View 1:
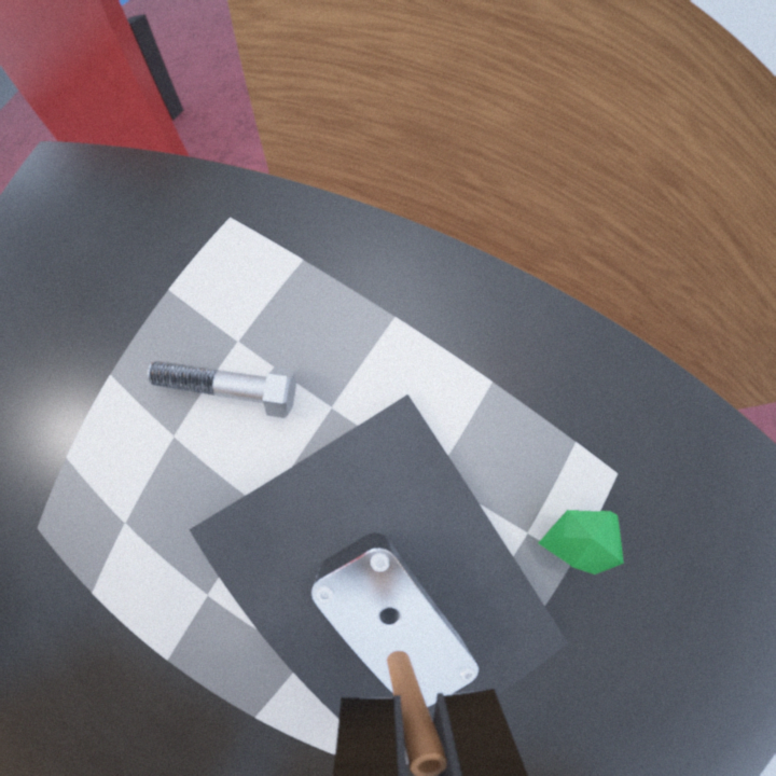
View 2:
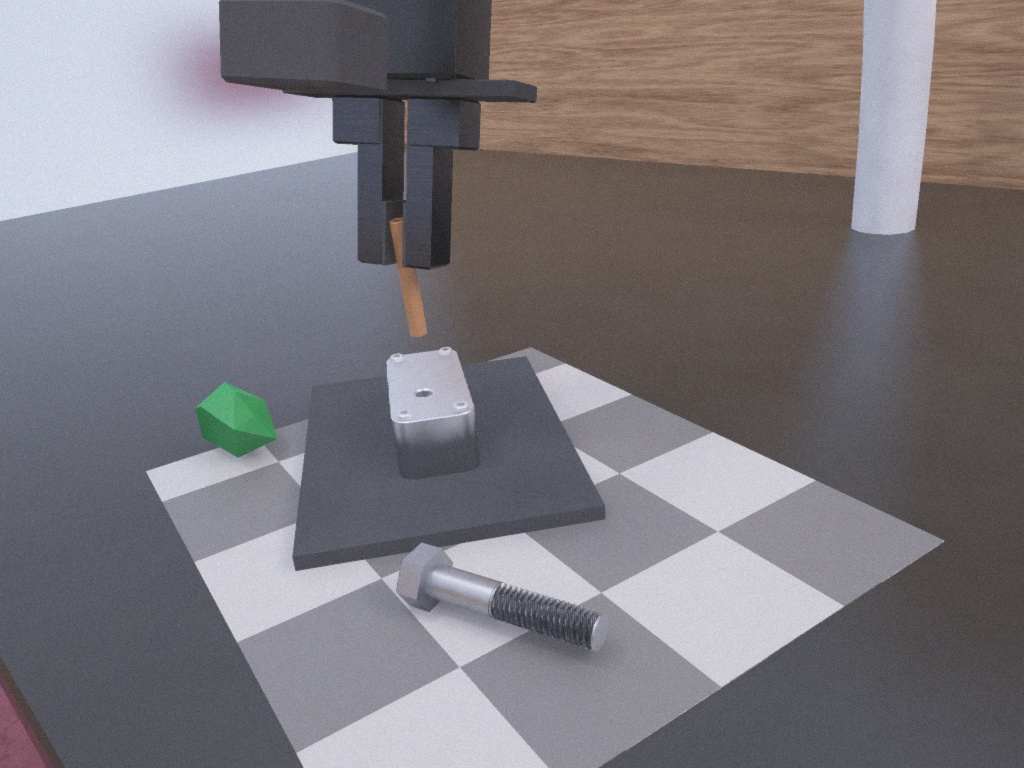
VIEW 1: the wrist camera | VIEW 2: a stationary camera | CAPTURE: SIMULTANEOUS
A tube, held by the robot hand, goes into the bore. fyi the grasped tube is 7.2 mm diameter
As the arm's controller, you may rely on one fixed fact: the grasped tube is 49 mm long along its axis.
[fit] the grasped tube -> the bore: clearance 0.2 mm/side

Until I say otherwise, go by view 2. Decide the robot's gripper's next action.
Swing the tube's back end 2.4° right and 2.9° away from the camera, pivoting on its tip. Move the tube 1 mm left and 3 mm toward the camera. Then guide it straight in.
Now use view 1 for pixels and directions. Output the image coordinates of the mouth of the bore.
(389, 617)
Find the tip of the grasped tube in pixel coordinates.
(398, 659)
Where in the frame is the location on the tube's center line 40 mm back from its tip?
(421, 739)
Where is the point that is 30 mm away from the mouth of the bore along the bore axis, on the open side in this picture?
(398, 658)
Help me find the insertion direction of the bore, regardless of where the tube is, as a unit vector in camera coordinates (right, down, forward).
[-0.08, 0.18, 0.98]
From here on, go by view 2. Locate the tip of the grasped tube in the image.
(418, 333)
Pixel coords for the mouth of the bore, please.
(423, 392)
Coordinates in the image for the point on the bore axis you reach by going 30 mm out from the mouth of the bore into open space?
(415, 327)
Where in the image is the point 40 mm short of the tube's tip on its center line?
(402, 242)
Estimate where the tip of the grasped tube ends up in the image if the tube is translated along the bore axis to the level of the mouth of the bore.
(426, 390)
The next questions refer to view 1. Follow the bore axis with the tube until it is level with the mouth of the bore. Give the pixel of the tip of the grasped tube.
(390, 623)
